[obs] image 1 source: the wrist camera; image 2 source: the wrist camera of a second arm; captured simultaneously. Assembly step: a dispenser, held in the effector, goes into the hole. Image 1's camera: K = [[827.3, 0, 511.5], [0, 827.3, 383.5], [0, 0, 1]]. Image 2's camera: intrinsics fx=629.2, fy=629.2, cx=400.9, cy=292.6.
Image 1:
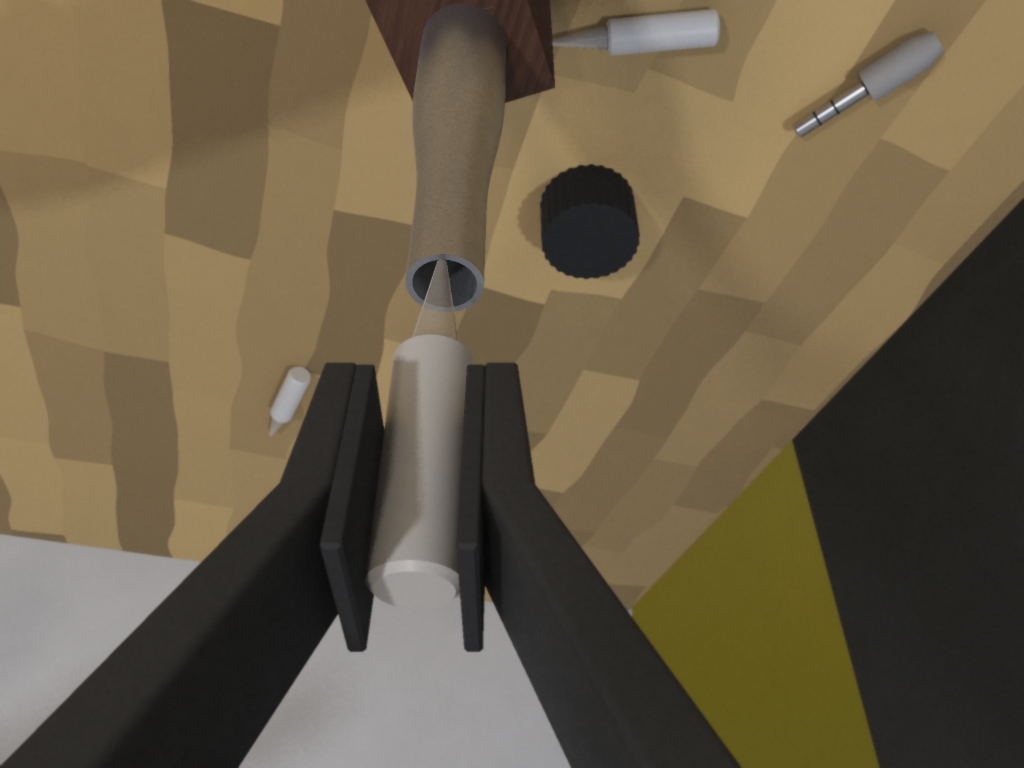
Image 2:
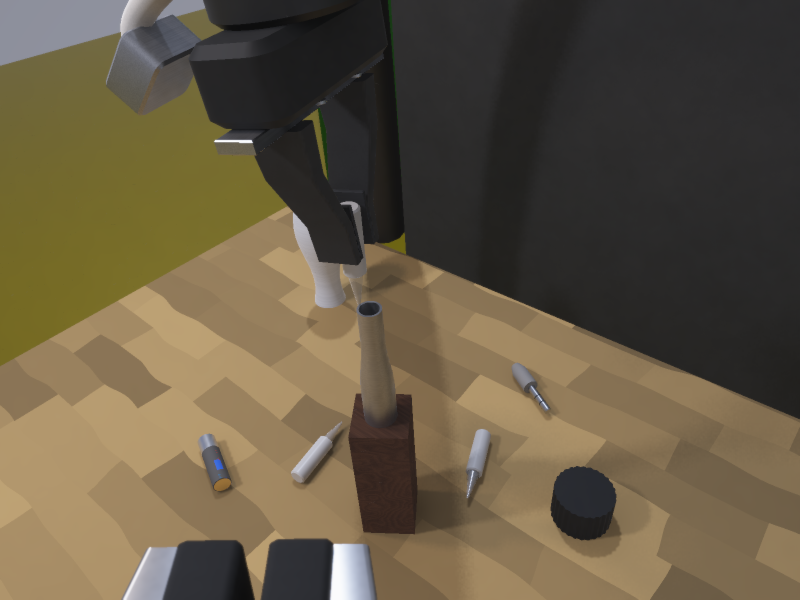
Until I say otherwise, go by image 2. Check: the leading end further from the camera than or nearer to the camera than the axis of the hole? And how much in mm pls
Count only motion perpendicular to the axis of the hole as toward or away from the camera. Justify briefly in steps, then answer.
Image 2: leading end at (359, 305), hole at (369, 308)
Image 1: leading end at (442, 263), hole at (444, 284)
Let g be the gap along the axis, d the offset away from image 2's camera, and s the offset to the right in image 2
s ≈ -5.3 mm
In image 2 it looks 2.7 mm out along the axis: 0.78 g + 0.62 d + 0.01 s = 2.7
In image 1 it looks -3.6 mm out along the axis: 0.68 g - 0.43 d + 0.59 s = -3.6
Solving: g = 1.2 mm, d = 3.0 mm
Answer: further, 3.0 mm
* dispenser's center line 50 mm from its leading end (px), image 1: (421, 507)
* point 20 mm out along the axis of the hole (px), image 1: (438, 366)
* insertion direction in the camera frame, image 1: [0.00, -0.76, 0.64]
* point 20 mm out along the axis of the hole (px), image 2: (366, 279)
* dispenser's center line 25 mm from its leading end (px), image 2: (354, 268)
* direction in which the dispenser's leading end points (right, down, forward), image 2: [0.05, 0.79, 0.61]
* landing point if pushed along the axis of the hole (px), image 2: (359, 306)
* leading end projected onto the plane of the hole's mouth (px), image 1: (442, 259)
